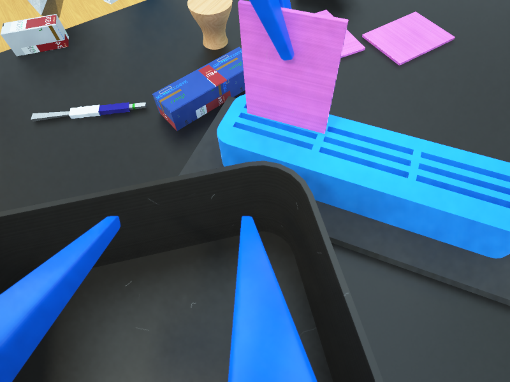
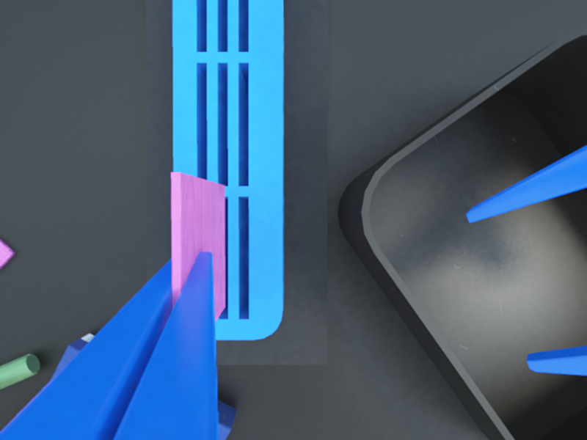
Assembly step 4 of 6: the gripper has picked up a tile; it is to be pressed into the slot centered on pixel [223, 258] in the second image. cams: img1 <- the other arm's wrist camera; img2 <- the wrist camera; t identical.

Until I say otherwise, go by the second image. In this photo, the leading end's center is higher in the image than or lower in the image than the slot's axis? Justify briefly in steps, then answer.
Leading end at [222, 246], slot at [223, 258]
Gap along the axis ≈ 5.6 mm
Pushed straight in, it lands at [224, 245]
Its miss has a component of 12.6 px up in the image
Scale that way ≈ 2.36 px/mm
Offset = 12.6 / 2.36 = 5.3 mm
Final answer: higher

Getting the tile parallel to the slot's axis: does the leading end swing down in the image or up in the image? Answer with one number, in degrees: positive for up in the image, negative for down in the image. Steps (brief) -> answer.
Leading end at [222, 246]
50 mm back along its center line: [194, 262]
If it were straight, that would be at [194, 259]
The difference has a component of 3.3 px down in the image
At about 3.41 px/mm, that's 3.3 / 3.41 = 1.0 mm
Its rear end leans asin(1.0 / 50) = 1° that way, so its leading end points up in the image
Final answer: -1

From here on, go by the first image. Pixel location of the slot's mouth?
[277, 125]

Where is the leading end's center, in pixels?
[285, 122]

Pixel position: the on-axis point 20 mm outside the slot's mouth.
[278, 101]

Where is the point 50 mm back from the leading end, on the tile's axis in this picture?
[289, 49]

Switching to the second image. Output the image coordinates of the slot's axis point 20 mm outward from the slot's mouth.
[214, 263]

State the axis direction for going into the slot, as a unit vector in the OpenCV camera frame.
[0.00, -0.01, 1.00]

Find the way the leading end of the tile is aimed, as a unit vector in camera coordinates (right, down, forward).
[0.00, -0.03, 1.00]

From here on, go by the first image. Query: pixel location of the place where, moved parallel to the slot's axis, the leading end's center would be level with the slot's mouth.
[284, 128]
